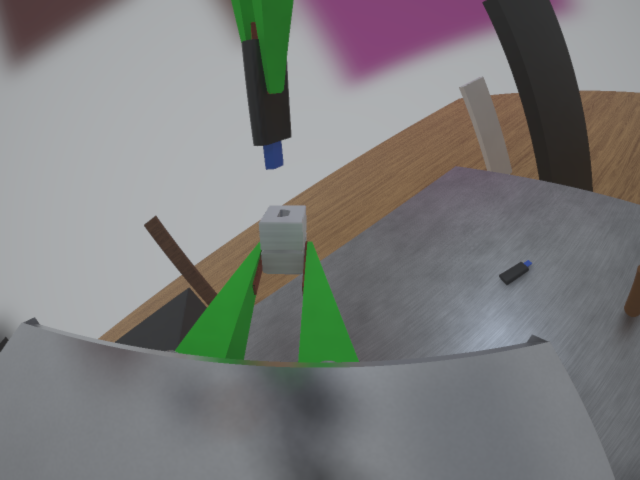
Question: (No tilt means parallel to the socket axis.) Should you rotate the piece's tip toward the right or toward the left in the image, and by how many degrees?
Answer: Toward the left, 4°
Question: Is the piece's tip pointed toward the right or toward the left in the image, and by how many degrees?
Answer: Toward the right, 4°
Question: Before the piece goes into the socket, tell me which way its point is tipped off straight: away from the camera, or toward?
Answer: Away
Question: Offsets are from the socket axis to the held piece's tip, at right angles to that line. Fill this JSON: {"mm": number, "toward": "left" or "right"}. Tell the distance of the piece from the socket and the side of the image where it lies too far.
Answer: {"mm": 3, "toward": "left"}
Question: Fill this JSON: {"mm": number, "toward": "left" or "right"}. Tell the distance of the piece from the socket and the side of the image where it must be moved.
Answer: {"mm": 3, "toward": "right"}
